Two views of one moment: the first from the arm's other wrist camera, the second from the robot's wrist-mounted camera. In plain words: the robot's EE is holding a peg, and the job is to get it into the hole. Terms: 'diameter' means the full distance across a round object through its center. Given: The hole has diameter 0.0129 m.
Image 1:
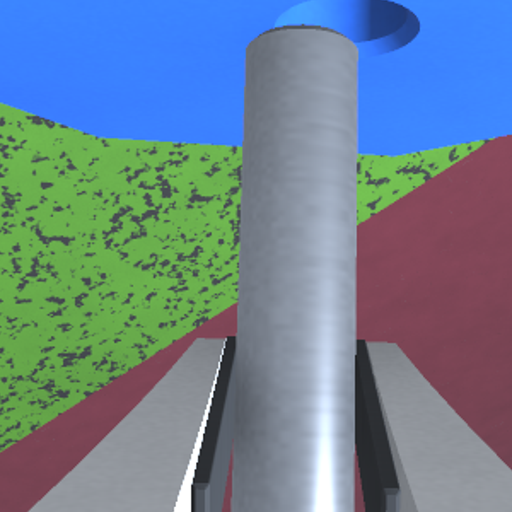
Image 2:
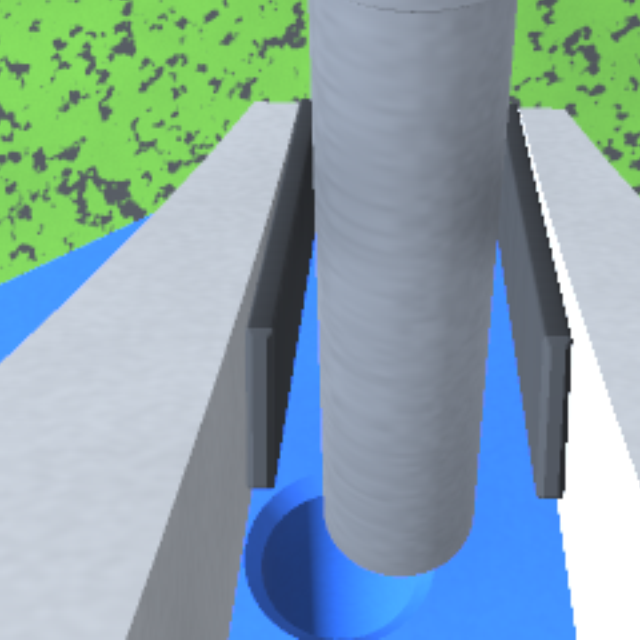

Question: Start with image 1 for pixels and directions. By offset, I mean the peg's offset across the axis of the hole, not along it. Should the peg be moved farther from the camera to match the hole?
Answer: No
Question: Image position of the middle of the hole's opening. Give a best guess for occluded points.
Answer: (346, 29)
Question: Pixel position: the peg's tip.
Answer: (301, 45)
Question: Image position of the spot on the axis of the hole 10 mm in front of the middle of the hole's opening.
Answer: (345, 118)
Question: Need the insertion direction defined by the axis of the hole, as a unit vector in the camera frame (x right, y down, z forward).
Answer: [0.03, -0.98, 0.17]
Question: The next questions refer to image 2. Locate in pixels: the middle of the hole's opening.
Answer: (339, 554)
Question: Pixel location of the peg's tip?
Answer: (398, 512)
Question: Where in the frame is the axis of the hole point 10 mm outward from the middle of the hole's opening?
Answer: (338, 483)
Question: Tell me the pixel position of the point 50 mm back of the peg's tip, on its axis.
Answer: (411, 56)
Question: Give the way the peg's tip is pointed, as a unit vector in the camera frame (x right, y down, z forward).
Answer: [0.00, 0.79, 0.62]
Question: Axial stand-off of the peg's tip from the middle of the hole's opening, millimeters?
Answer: 0 mm
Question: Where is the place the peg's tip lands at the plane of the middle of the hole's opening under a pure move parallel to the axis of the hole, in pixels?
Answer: (398, 513)
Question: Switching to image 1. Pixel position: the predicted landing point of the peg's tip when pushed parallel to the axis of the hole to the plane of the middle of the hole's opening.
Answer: (301, 44)
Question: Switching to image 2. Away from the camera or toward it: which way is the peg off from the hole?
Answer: away
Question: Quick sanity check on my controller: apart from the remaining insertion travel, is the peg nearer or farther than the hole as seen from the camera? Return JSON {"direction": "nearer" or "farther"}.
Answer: {"direction": "farther"}
